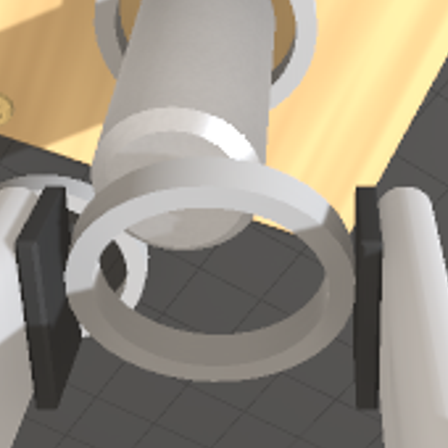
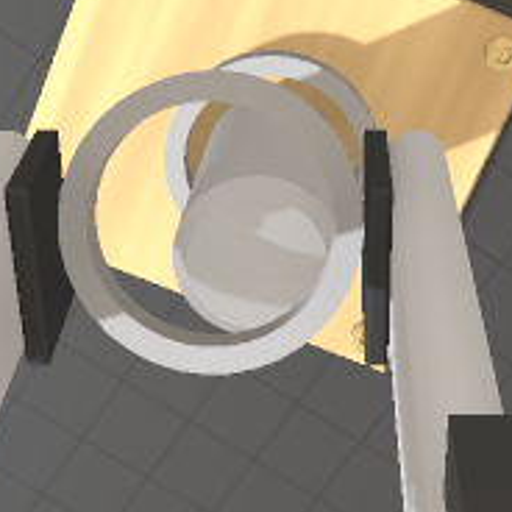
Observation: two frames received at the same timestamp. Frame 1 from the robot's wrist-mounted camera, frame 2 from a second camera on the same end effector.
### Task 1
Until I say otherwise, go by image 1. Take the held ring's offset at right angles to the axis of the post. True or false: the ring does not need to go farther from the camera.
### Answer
True
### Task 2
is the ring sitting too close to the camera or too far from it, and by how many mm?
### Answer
too far from the camera, 6.4 mm
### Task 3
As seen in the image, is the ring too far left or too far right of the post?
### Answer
Too far right
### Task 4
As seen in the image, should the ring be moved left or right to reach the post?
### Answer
Left
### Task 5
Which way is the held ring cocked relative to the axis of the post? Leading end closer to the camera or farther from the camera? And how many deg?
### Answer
8° closer
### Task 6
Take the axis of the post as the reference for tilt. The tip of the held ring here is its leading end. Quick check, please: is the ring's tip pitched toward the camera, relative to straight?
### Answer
Yes
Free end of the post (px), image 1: x=176, y=191
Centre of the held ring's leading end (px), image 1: x=213, y=261
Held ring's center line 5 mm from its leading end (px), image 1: x=211, y=291
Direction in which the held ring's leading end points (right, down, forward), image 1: [-0.02, -0.69, 0.72]
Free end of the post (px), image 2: x=257, y=264
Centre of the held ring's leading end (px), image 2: x=215, y=217
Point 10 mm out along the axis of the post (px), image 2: x=252, y=296
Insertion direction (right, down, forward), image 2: [0.00, -0.27, 0.96]
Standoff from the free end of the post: 4.2 mm
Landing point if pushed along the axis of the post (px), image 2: x=218, y=205
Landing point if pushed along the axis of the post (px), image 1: x=216, y=240
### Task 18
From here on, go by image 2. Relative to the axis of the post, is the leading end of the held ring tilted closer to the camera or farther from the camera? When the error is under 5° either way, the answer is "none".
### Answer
Farther
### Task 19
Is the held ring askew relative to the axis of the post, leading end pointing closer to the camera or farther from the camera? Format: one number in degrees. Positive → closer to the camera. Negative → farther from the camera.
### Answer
-8
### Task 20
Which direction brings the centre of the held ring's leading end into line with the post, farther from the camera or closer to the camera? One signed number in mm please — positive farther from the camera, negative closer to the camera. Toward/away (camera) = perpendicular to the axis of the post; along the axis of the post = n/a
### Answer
+6.3
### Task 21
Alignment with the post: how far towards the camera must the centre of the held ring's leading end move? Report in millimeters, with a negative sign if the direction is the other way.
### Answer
-6.3
